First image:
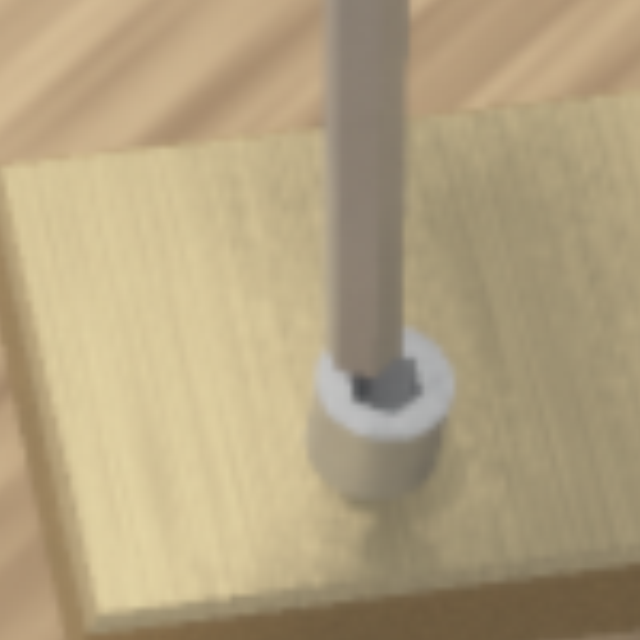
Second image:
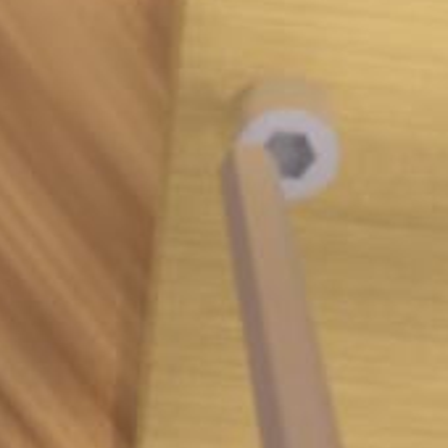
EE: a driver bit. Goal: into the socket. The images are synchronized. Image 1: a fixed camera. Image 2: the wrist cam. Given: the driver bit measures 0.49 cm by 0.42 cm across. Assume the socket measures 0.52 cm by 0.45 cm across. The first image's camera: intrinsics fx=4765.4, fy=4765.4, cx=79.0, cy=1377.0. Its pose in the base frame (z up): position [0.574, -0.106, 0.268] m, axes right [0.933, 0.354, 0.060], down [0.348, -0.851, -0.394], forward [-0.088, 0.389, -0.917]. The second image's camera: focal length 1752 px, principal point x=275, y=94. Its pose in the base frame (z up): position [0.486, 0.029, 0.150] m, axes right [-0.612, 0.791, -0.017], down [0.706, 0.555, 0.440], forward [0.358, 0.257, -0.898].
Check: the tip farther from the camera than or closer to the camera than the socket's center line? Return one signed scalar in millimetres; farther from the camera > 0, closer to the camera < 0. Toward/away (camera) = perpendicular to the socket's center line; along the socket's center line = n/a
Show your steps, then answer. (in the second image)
The second image: tip at x=247, y=166, socket at x=287, y=155
The first image: tip at x=362, y=351, socket at x=384, y=381
Let g be the gap along the axis, d the offset away from the second image's camera, and s the offset to the right in the second image
s ≈ -3.2 mm
In the second image it looks 1.0 mm out along the axis: 0.47 g + 0.88 d + 0.02 s = 1.0
In the first image it looks -1.7 mm across the axis (right is positive): 0.9 d - 0.43 s = -1.7
Solving: g = 8.7 mm, d = -3.4 mm
Answer: -3.4
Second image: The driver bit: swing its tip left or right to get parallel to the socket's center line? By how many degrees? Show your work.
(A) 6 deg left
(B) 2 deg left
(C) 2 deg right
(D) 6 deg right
Tip at x=247, y=166
30 mm back along its center line: x=284, y=355
If it were straight, that would be at x=233, y=386
The difference has a component of 49.4 px right
At about 15.4 px/mm, that's 49.4 / 15.4 = 3.2 mm
Its rear end leans asin(3.2 / 30) = 6° that way, so its tip points left
Answer: D
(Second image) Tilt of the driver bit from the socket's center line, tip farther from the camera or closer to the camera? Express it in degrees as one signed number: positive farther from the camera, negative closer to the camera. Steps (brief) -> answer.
Tip at x=247, y=166
30 mm back along its center line: x=284, y=355
If it were straight, that would be at x=233, y=386
The difference has a component of 31.0 px closer to the camera
At about 12.76 px/mm, that's 31.0 / 12.76 = 2.4 mm
Its rear end leans asin(2.4 / 30) = 5° that way, so its tip points farther from the camera
Answer: 5
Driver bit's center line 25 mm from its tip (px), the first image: x=365, y=61
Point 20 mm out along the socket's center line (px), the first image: x=424, y=184
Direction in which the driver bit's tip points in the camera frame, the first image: [0.05, 0.47, 0.88]
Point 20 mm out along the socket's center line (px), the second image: x=284, y=279
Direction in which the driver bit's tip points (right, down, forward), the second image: [-0.09, -0.37, 0.92]
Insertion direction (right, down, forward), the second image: [0.02, -0.44, 0.90]
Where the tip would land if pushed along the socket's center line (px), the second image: x=251, y=117
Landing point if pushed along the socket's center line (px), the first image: x=346, y=433
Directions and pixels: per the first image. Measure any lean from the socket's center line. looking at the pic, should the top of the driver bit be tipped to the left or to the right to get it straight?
right
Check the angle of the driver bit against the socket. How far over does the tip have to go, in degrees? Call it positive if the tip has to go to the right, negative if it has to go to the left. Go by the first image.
-7°
